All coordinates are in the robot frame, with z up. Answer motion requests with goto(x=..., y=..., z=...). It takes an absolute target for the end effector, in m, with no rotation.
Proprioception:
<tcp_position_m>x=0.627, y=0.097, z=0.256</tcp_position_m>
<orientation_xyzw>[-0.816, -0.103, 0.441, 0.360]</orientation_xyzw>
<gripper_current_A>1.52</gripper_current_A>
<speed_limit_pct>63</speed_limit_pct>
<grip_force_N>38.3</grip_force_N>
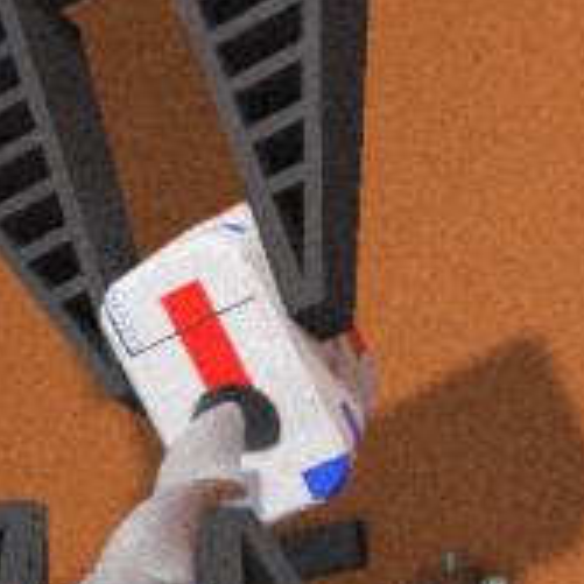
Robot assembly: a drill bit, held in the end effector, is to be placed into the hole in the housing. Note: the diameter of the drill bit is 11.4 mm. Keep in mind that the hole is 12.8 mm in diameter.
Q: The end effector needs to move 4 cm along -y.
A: goto(x=0.627, y=0.057, z=0.256)
